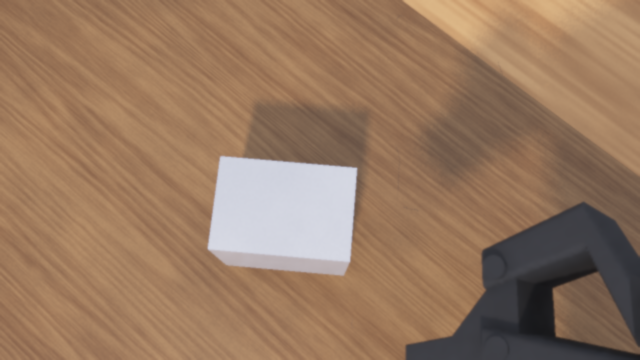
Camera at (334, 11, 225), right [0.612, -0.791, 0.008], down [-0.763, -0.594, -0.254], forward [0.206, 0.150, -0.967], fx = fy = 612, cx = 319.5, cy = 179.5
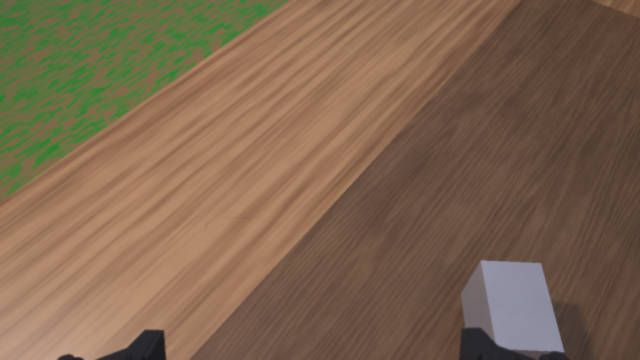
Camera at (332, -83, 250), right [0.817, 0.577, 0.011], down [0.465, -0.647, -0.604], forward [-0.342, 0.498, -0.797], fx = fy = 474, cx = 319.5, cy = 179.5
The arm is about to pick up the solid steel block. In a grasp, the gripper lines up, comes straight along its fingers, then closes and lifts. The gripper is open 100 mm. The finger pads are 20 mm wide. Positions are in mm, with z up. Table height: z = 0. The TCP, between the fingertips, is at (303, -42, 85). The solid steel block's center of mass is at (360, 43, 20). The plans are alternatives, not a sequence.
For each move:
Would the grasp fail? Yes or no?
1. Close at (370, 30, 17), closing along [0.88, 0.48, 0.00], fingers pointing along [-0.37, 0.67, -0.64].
No
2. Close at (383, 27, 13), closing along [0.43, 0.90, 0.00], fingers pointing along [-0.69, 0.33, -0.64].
Yes
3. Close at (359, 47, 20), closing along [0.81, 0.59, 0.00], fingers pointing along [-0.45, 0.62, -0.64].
No
